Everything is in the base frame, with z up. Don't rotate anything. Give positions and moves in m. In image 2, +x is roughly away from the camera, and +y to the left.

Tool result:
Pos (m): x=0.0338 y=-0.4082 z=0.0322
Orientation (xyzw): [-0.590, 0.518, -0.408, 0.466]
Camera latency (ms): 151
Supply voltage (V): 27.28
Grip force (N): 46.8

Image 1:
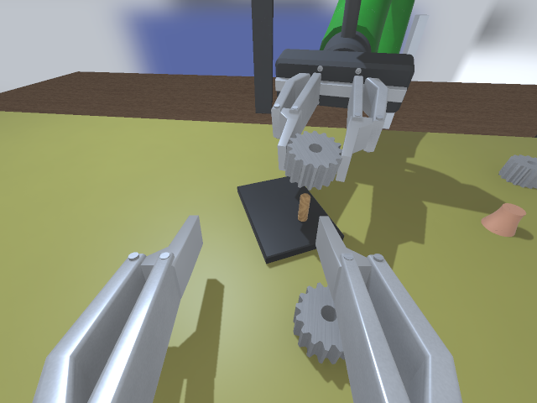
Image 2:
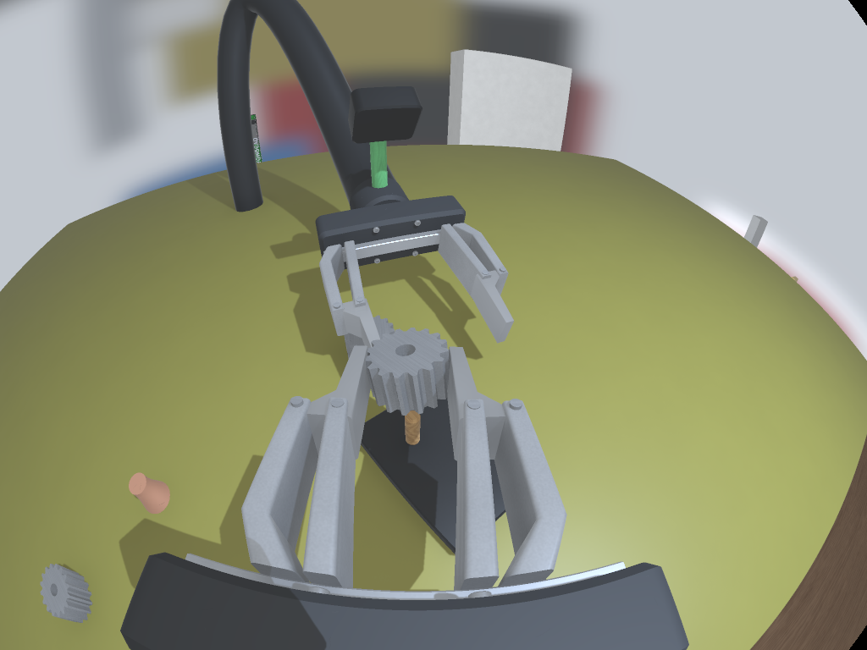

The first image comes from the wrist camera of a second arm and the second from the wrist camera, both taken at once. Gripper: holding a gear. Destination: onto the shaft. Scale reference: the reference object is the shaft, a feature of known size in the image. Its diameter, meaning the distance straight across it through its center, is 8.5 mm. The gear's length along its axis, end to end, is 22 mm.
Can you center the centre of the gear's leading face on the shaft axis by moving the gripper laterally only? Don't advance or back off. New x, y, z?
x=0.0331 y=-0.4086 z=0.0322
